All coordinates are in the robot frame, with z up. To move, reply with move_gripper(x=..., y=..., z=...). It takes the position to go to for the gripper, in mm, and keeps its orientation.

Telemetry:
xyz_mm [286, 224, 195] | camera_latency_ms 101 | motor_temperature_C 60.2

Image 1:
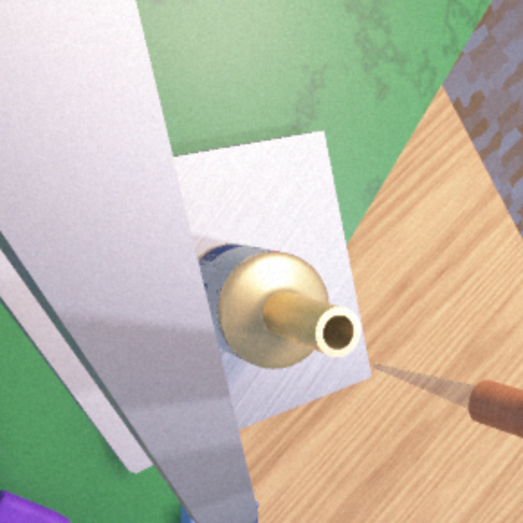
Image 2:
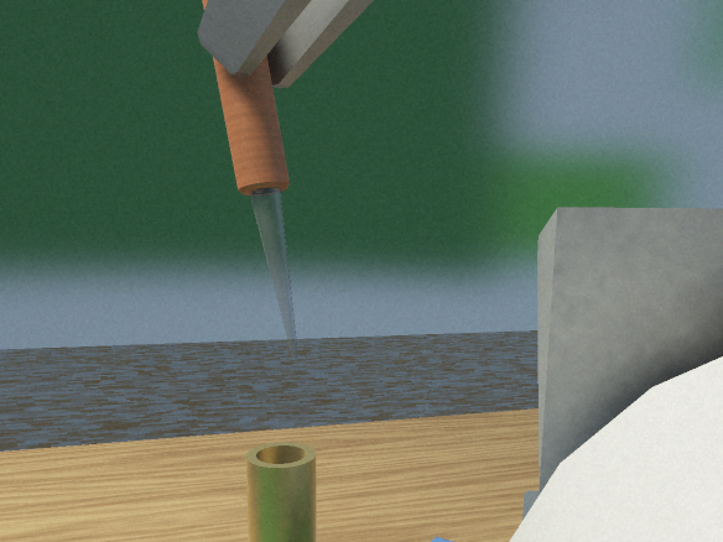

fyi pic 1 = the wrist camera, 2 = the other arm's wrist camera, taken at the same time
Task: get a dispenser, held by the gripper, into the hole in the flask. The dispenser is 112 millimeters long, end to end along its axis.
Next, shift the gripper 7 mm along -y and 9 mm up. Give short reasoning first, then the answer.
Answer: Now at [286, 224, 195]
Move by [0, -7, 9]
x: 286 + 0 = 286
y: 224 - 7 = 217
z: 195 + 9 = 204
Answer: move_gripper(x=286, y=217, z=204)
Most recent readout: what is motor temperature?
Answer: 60.2 C
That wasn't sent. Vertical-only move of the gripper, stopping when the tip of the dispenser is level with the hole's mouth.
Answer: move_gripper(x=286, y=224, z=172)
